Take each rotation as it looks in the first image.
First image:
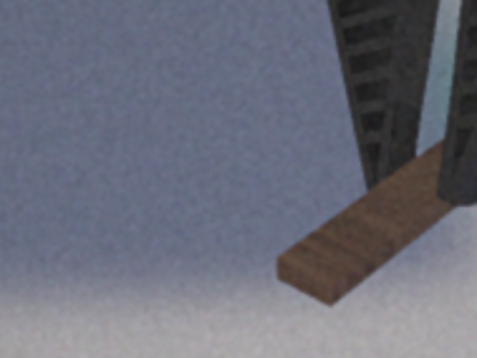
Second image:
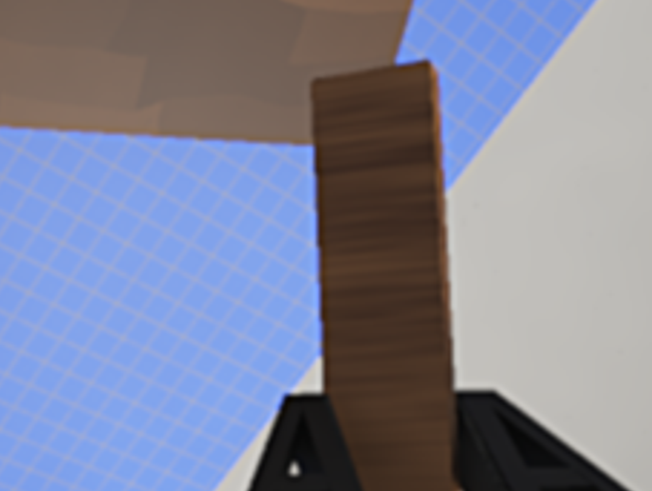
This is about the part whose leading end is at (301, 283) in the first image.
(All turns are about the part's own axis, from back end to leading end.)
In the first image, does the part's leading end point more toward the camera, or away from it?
toward
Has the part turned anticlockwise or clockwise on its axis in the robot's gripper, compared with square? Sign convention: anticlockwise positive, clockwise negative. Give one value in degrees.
-29
